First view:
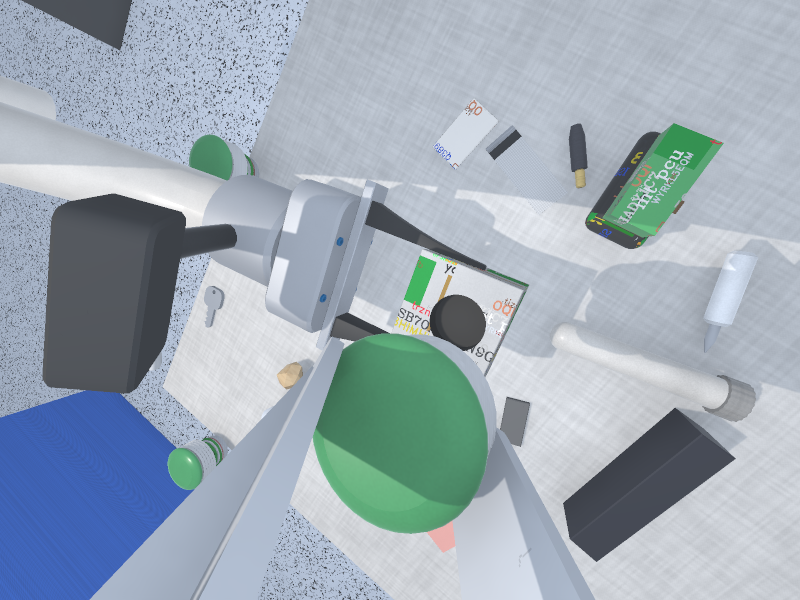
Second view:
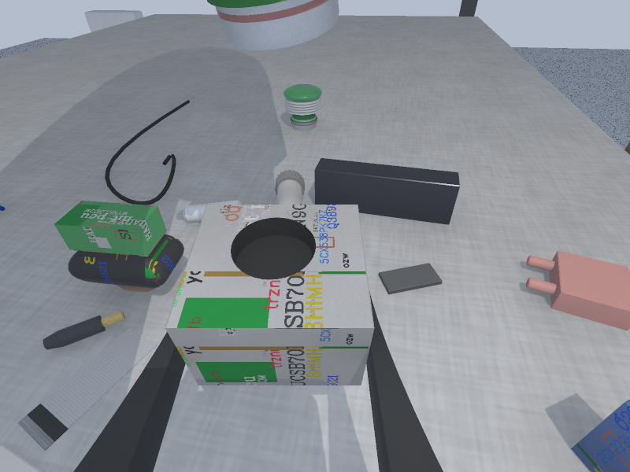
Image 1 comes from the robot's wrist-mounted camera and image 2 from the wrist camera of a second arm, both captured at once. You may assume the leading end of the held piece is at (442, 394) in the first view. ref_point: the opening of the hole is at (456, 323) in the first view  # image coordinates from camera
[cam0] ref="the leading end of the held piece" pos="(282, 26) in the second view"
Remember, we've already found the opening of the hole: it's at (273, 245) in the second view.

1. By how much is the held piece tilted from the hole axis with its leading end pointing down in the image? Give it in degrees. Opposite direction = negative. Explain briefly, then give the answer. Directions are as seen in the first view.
Leading end at (442, 394)
30 mm back along its center line: (404, 419)
If it were straight, that would be at (404, 439)
The difference has a component of 19.0 px up in the image
At about 3.94 px/mm, that's 19.0 / 3.94 = 4.8 mm
Its rear end leans asin(4.8 / 30) = 9° that way, so its leading end points down in the image
Answer: 9
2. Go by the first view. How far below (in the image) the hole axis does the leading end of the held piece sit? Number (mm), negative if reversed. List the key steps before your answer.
Leading end at (442, 394), hole at (456, 323)
Gap along the axis ≈ 62.4 mm
Pushed straight in, it lands at (481, 348)
Its miss has a component of 22.5 px down in the image
Scale that way ≈ 1.97 px/mm
Offset = 22.5 / 1.97 = 11.4 mm
Answer: 11.4
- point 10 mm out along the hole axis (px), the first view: (451, 326)
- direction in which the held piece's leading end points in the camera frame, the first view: [0.42, 0.05, 0.91]
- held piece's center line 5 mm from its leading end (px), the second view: (277, 3)
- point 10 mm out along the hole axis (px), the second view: (270, 224)
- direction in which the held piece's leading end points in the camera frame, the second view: [0.15, 0.65, 0.74]
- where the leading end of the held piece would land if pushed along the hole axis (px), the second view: (293, 215)
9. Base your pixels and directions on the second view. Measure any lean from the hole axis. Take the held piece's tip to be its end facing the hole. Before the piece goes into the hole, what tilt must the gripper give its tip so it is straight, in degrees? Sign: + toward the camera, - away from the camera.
+3°
